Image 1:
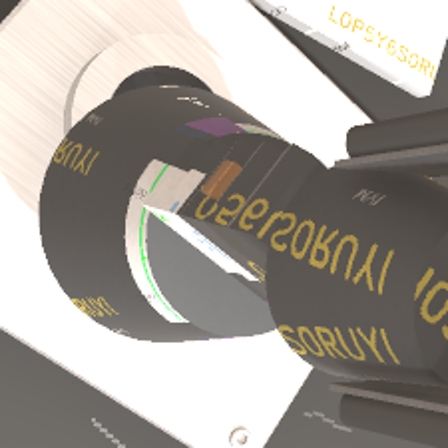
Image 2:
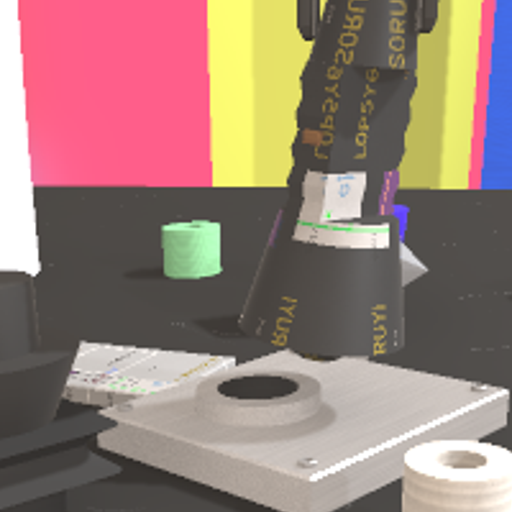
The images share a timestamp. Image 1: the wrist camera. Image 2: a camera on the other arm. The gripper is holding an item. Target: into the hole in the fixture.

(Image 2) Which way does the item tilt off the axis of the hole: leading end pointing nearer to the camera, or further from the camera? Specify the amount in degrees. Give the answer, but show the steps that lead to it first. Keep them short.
If it were straight, the item would be seen about 75° from end-on
It's seen about 74° from end-on
Its rear end leans 75 - 74 = 1° nearer to the camera, so its leading end points further from the camera
Final answer: Further, 1°
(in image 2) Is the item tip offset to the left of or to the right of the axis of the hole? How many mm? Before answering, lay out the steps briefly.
Leading end at [317, 355], hole at [257, 387]
Gap along the axis ≈ 9.5 mm
Pushed straight in, it lands at [316, 392]
Its miss has a component of 59.0 px to the right
Scale that way ≈ 4.0 px/mm
Offset = 59.0 / 4.0 = 14.8 mm
Final answer: Right, 14.8 mm
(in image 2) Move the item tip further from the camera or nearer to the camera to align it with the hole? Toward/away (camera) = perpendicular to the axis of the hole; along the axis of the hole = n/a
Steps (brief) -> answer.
Image 2: leading end at [317, 355], hole at [257, 387]
Image 1: leading end at [164, 212], hole at [169, 127]
Let g be the gap along the axis, d the offset away from image 2's camera, and s the offset to the right in image 2
s ≈ 14.8 mm
In image 2 it looks 7.3 mm out along the axis: 0.96 g + 0.29 d - 0.01 s = 7.3
In image 1 it looks -5.7 mm out along the axis: 0.36 g + 0.89 d - 0.29 s = -5.7
Solving: g = 9.4 mm, d = -5.4 mm
Final answer: Further
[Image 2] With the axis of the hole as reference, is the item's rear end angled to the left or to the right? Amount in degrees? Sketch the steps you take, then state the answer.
Leading end at [317, 355]
50 mm back along its center line: [351, 136]
If it were straight, that would be at [320, 135]
The difference has a component of 30.5 px to the right
At about 4.58 px/mm, that's 30.5 / 4.58 = 6.7 mm
Its rear end leans asin(6.7 / 50) = 8° that way, so its leading end points to the left
Final answer: Right, 8°
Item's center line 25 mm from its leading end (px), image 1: [224, 229]
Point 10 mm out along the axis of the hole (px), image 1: [190, 120]
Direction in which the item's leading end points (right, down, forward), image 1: [-0.59, -0.15, 0.80]
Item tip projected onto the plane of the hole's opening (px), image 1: [144, 215]
